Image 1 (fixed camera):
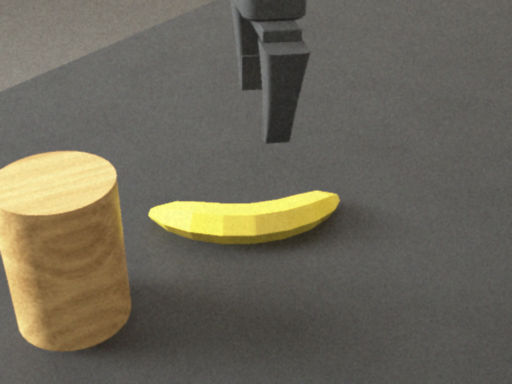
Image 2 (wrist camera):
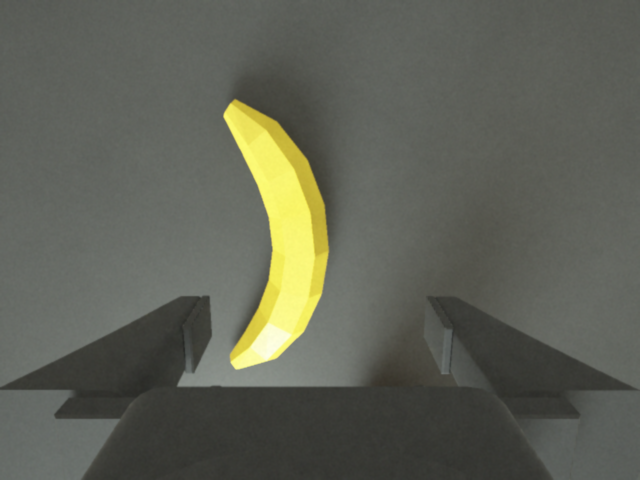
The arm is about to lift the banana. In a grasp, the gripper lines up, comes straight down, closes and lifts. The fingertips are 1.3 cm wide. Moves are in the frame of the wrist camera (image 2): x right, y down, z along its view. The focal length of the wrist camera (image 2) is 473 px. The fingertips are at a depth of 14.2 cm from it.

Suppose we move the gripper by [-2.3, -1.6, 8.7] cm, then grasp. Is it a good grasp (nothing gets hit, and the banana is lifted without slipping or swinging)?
Yes

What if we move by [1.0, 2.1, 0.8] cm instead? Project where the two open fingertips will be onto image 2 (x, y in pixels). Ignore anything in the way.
[248, 378] and [449, 378]

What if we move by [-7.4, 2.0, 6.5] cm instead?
[77, 337] and [223, 337]

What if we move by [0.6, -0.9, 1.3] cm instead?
[238, 282] and [433, 282]

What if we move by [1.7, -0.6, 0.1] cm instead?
[266, 296] and [478, 296]

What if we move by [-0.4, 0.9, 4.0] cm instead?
[224, 323] and [390, 323]

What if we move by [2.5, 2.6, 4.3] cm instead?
[299, 365] and [463, 365]

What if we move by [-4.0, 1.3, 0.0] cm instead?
[76, 358] and [290, 358]

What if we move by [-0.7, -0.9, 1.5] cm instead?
[201, 281] and [394, 281]
